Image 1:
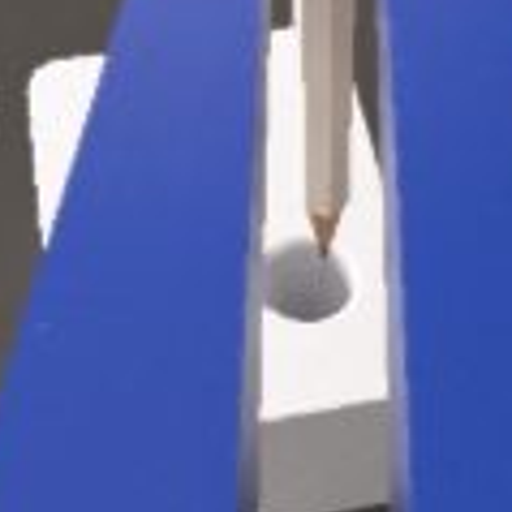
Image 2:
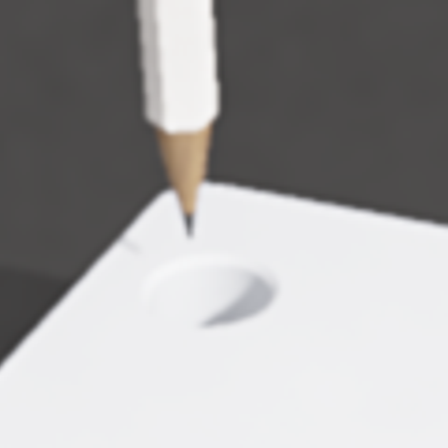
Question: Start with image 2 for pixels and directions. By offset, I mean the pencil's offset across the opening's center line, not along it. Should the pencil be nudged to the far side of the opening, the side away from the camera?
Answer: No
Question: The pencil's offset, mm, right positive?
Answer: -2.0 mm
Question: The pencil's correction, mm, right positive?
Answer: 2.0 mm
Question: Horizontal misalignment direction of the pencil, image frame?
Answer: left
